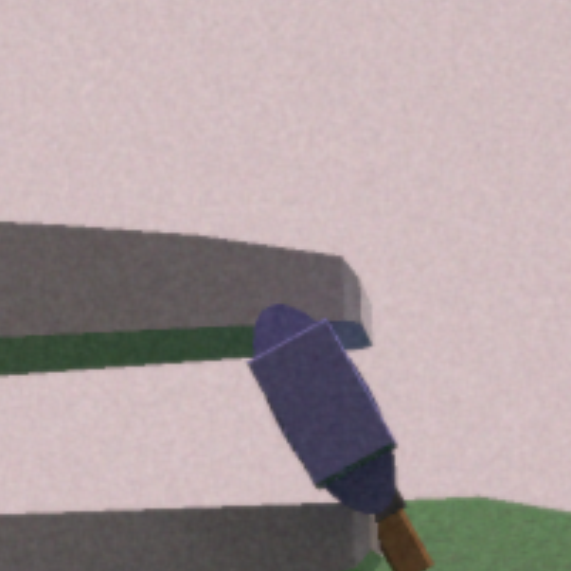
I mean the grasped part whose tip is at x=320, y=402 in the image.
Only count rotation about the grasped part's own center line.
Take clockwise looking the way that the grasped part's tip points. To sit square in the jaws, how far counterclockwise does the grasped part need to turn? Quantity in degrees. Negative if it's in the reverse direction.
27

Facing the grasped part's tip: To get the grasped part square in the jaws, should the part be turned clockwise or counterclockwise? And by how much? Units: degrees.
clockwise, 27°
